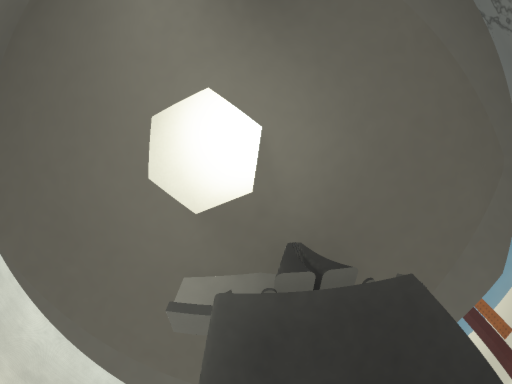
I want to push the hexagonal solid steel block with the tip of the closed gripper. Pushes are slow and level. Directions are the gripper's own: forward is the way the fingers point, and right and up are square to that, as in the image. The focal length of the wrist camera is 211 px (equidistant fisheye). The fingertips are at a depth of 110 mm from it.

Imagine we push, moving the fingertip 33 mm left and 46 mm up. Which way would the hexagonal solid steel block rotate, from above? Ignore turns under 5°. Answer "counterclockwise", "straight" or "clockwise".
straight

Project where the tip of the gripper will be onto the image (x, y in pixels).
(227, 170)

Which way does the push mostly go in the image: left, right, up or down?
up

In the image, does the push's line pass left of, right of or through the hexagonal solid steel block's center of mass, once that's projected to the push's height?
Through it
